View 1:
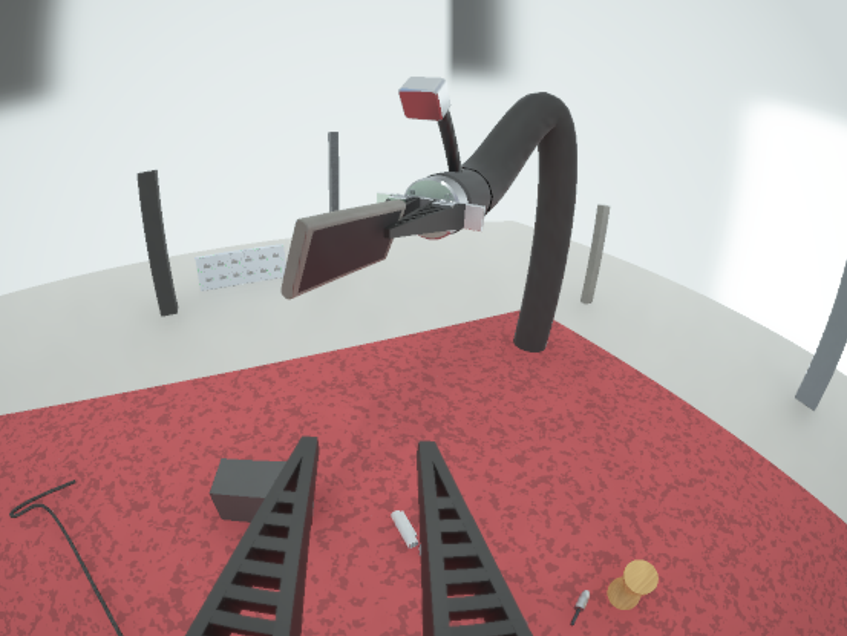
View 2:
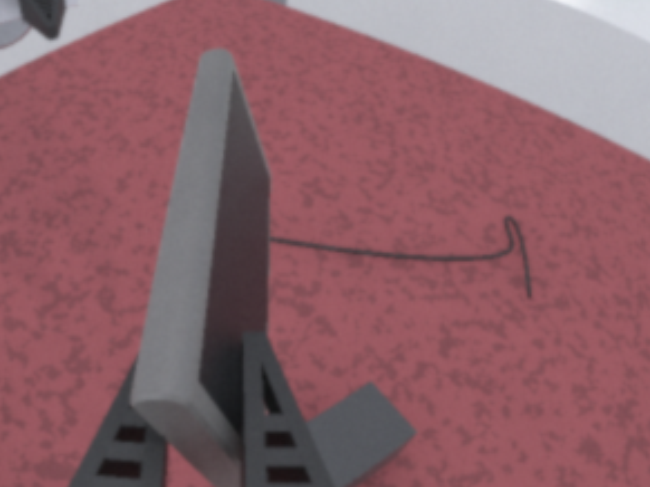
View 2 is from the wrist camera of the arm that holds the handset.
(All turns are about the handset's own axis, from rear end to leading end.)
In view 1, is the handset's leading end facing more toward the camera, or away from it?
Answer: Toward
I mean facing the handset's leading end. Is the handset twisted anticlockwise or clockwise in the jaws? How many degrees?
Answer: Clockwise, 19°
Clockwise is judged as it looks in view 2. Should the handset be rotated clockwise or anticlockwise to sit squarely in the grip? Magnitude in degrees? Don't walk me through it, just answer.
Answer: Clockwise, 19°
